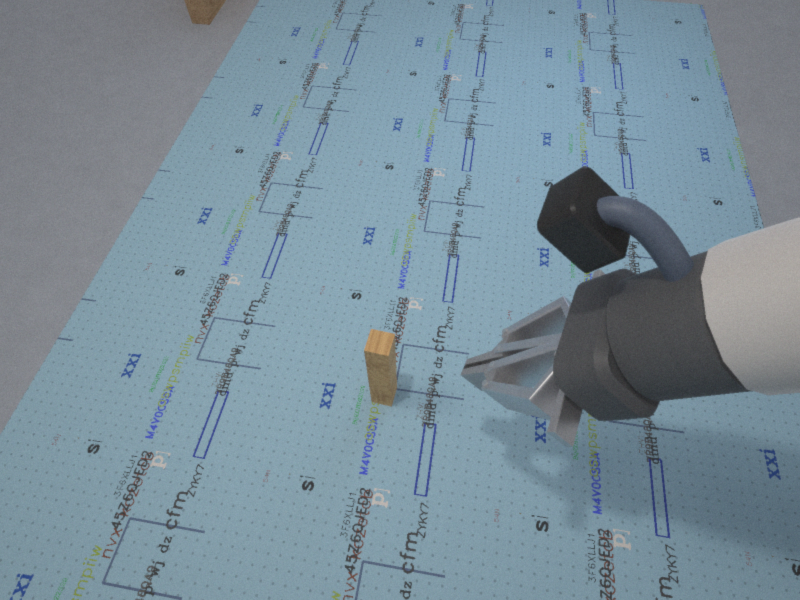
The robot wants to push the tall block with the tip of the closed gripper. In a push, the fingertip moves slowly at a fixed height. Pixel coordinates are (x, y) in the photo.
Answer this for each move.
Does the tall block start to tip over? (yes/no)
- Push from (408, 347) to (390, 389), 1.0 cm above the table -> no
